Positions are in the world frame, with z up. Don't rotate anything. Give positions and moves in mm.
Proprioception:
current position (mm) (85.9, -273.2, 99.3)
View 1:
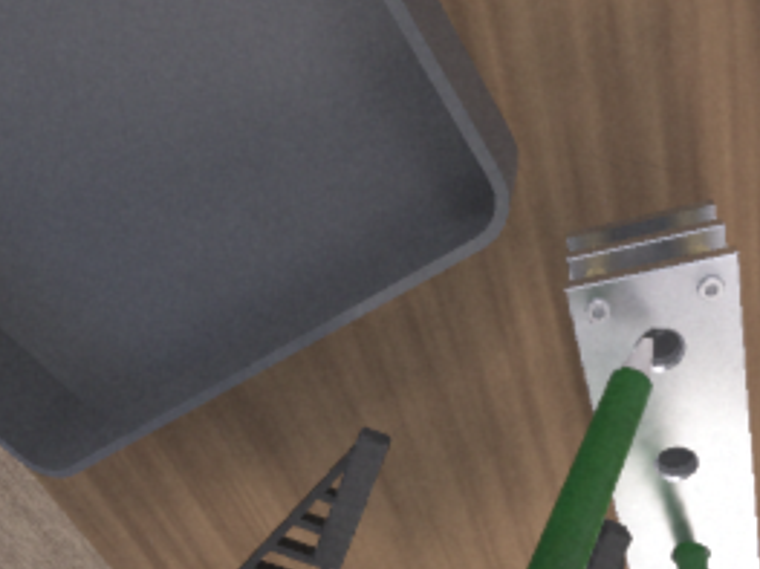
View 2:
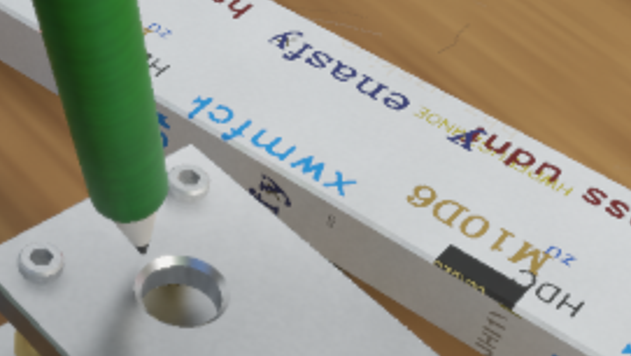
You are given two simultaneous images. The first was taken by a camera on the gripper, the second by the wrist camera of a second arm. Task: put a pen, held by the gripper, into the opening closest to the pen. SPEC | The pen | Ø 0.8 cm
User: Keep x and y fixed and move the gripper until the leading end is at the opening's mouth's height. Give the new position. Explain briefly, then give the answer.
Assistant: Now at (85.9, -273.2, 99.3)
Move by (0.0, 0.0, -1.6)
x: 85.9 + 0.0 = 85.9
y: -273.2 + 0.0 = -273.2
z: 99.3 - 1.6 = 97.7
Answer: (85.9, -273.2, 97.7)
